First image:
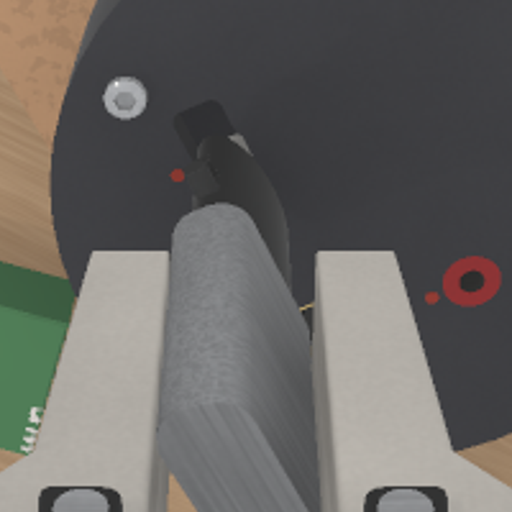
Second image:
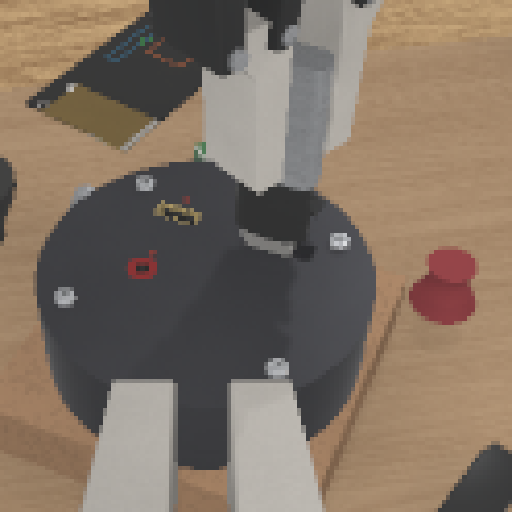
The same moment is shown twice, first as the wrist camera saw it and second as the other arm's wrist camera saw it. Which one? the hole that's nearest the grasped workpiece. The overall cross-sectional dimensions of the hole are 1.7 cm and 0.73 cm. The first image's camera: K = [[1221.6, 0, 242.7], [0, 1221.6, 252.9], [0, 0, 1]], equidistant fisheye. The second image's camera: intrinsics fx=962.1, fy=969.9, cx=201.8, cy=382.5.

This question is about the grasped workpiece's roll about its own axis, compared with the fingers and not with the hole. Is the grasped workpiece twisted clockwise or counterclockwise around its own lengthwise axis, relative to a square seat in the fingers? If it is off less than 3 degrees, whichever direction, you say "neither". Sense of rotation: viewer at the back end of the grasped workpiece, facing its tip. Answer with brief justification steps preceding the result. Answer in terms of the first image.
Across its tip, its midline runs from (226, 186) to (260, 172)
Square in the fingers, that would run from (224, 179) to (262, 179)
So it's rolled about 24° counterclockwise
So: counterclockwise
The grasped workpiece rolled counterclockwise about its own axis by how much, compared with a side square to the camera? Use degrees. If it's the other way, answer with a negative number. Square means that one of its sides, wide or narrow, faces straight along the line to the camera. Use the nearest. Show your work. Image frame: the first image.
Across its tip, its midline runs from (226, 186) to (260, 172)
Square to the camera, that would run from (224, 179) to (262, 179)
So it's rolled about 24° counterclockwise
So: 24
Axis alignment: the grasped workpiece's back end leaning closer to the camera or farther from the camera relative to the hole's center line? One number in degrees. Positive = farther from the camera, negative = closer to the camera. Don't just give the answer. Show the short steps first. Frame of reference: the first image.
Tip at (243, 179)
50 mm back along its center line: (243, 411)
If it were straight, that would be at (243, 408)
The difference has a component of 3.0 px farther from the camera
At about 7.3 px/mm, that's 3.0 / 7.3 = 0.4 mm
Its back end leans asin(0.4 / 50) = 0° that way
So: 0
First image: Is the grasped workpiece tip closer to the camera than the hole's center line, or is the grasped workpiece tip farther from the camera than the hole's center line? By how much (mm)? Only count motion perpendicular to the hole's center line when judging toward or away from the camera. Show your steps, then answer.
The first image: tip at (243, 179), hole at (219, 157)
The second image: tip at (269, 244), hole at (286, 246)
Let g be the gap along the axis, d the offset away from the first image's camera, and s the offset to the right in the first image
s ≈ 3.3 mm
In the first image it looks 3.0 mm out along the axis: 0.46 g + 0.89 d - 0.02 s = 3.0
In the second image it looks 0.0 mm out along the axis: 0.73 g + 0.46 d - 0.51 s = 0.0
Solving: g = 0.2 mm, d = 3.3 mm
So: farther, 3.3 mm
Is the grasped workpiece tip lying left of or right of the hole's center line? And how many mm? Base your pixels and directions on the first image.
right, 3.3 mm
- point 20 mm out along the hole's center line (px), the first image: (217, 231)
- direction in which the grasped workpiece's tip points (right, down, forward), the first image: [0.00, -0.54, 0.84]
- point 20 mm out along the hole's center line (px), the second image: (291, 192)
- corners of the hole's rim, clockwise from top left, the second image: (263, 230), (317, 246), (309, 262), (254, 246)
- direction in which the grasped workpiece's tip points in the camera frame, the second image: [0.00, 0.62, 0.78]
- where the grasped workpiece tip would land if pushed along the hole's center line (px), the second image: (269, 245)
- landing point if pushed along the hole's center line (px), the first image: (243, 178)
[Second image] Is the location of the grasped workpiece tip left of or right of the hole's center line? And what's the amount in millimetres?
left, 4.7 mm
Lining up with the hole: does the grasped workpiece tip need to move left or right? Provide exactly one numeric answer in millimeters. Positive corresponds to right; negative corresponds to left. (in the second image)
4.7
